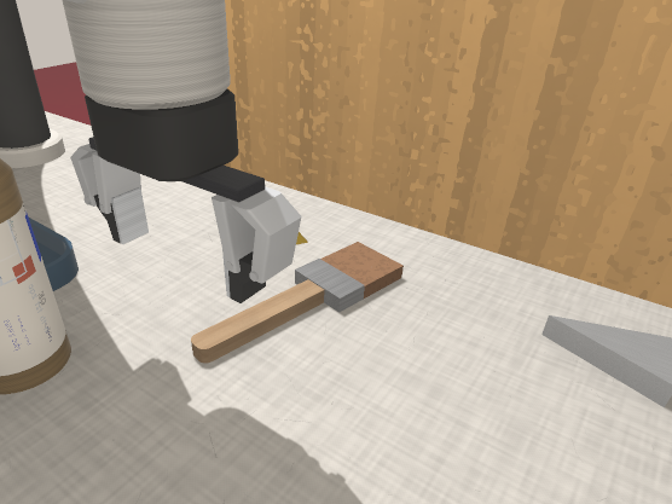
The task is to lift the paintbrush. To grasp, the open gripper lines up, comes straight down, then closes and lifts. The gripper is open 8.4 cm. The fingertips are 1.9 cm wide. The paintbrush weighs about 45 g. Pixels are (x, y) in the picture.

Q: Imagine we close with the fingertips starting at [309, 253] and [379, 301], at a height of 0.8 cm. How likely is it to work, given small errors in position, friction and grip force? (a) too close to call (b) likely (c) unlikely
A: b
